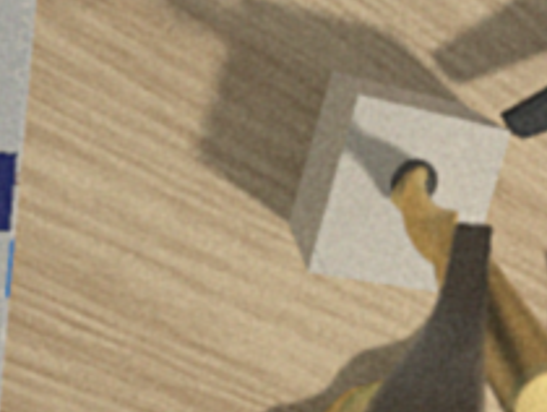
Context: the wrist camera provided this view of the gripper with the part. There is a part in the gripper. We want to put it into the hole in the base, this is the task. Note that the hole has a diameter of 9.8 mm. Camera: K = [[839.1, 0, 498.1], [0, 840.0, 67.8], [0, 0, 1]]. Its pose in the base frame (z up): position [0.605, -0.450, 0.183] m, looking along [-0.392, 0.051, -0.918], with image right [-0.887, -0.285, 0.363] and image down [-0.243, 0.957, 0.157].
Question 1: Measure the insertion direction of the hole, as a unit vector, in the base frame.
[0.00, 0.00, -1.00]

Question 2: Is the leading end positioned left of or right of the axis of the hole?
Left

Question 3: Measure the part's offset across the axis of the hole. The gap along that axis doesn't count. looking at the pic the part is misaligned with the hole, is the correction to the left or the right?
to the right

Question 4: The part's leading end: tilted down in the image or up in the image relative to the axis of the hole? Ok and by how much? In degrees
Up, 1.9°

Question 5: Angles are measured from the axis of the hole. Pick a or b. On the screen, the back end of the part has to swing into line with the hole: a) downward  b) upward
b

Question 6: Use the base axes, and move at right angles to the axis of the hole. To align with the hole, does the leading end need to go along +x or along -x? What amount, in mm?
-x, 1.7 mm

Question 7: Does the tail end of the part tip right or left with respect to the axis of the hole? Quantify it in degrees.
Left, 3.4°

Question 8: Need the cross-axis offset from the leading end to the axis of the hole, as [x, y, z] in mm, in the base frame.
[-1.7, -0.5, 0.0]
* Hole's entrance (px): [414, 182]
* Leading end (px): [408, 186]
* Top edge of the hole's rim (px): [414, 158]
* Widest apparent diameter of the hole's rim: 50 px
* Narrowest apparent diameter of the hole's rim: 45 px
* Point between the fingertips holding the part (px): [470, 282]
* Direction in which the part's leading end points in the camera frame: [-0.31, -0.19, 0.93]
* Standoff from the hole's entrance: 1.9 mm
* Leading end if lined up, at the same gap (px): [417, 185]
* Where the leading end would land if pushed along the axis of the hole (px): [406, 183]
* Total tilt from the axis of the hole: 3.9°
